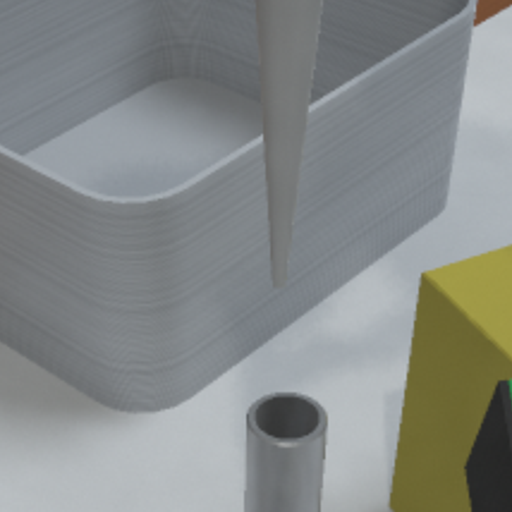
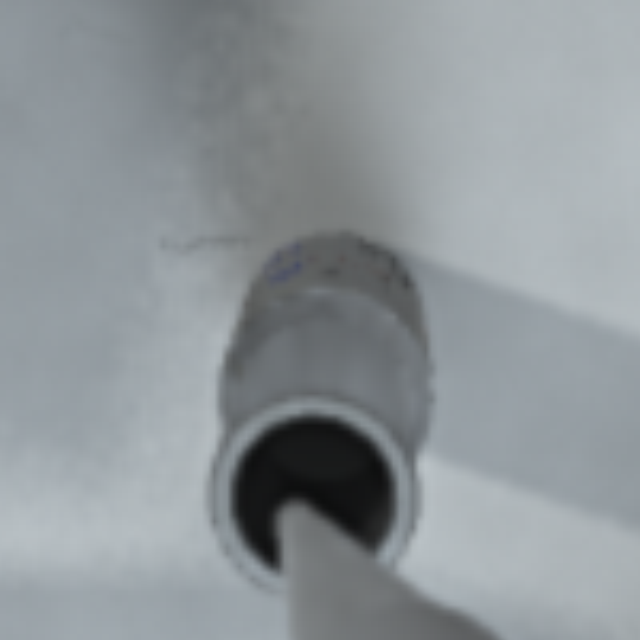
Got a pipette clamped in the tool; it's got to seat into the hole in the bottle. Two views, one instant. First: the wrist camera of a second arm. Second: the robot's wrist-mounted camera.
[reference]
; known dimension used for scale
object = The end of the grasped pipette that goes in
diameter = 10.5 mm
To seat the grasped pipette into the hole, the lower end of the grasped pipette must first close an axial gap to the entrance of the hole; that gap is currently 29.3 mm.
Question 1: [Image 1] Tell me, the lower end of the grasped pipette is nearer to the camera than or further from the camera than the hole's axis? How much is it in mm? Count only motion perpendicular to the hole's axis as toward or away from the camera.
nearer, 1.6 mm
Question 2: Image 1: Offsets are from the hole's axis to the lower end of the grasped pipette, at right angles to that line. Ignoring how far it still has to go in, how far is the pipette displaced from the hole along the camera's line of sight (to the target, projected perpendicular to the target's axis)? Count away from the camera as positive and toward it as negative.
-1.6 mm
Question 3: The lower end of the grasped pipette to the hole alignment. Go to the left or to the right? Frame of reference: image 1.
right
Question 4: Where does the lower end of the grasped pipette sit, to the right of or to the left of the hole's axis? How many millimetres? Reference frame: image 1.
left, 2.4 mm
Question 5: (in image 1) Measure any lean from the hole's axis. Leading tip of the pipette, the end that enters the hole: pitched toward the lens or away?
Toward the lens
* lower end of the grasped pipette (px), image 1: (279, 285)
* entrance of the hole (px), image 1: (287, 417)
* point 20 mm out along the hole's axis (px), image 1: (292, 326)
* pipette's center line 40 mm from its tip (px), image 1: (287, 31)
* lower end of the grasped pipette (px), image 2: (295, 519)
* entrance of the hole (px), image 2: (313, 498)
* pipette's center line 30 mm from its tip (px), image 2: (354, 623)
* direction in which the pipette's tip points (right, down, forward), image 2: [-0.18, -0.32, 0.93]
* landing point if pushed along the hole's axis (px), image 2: (304, 456)
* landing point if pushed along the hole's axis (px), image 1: (273, 422)
